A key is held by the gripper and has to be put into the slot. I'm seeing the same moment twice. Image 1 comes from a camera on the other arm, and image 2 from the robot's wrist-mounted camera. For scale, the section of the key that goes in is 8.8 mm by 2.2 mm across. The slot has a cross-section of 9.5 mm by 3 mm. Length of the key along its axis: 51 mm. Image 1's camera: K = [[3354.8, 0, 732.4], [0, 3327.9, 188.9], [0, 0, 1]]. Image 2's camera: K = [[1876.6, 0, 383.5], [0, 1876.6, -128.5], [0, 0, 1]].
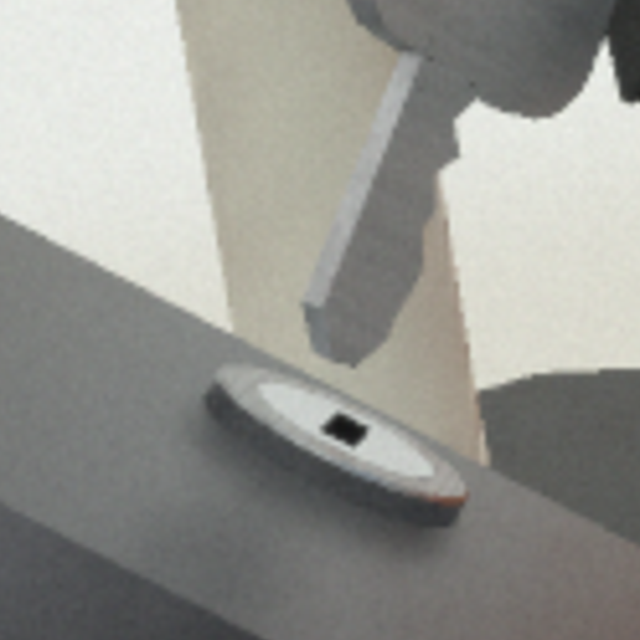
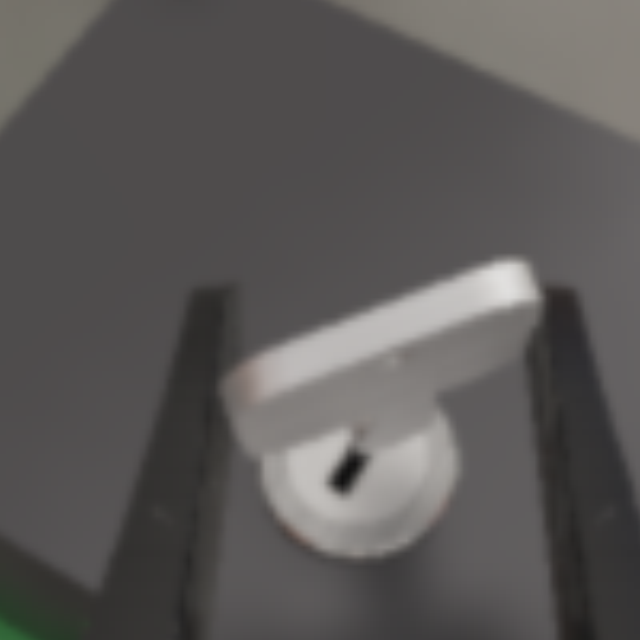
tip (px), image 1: (333, 360)
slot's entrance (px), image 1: (345, 430)
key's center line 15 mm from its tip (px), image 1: (405, 178)
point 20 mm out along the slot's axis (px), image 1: (466, 200)
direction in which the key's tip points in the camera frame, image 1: [-0.35, 0.92, -0.18]
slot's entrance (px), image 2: (357, 455)
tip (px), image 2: (391, 436)
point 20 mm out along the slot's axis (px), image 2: (356, 364)
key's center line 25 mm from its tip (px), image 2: (386, 391)
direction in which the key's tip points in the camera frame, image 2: [0.02, 0.44, 0.90]
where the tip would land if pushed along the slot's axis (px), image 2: (391, 456)
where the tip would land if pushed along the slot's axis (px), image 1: (305, 414)
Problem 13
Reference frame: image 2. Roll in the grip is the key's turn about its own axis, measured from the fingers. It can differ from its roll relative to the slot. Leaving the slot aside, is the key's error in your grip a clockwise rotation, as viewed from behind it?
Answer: No
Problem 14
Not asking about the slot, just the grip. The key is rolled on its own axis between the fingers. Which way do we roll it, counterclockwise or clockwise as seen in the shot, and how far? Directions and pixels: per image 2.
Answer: Clockwise, 21°
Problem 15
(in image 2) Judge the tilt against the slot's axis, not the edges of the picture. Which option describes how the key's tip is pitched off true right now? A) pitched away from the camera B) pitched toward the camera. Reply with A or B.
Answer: A
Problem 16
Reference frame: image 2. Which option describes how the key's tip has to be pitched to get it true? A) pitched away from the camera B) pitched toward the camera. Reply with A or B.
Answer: B
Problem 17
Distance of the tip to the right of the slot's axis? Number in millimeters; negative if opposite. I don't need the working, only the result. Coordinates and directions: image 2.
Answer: +3.6
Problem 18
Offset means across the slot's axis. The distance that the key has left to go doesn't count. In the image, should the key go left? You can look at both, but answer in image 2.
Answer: Yes
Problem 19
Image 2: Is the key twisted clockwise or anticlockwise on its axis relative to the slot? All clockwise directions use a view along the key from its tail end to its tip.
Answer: clockwise
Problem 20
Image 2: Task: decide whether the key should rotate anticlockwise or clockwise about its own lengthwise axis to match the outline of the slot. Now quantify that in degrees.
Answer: 39° anticlockwise
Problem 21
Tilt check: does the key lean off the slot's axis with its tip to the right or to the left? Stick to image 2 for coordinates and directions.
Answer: right
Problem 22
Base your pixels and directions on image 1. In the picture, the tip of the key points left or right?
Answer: right
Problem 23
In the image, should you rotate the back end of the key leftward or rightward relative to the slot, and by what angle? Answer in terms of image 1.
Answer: Rightward, 6°
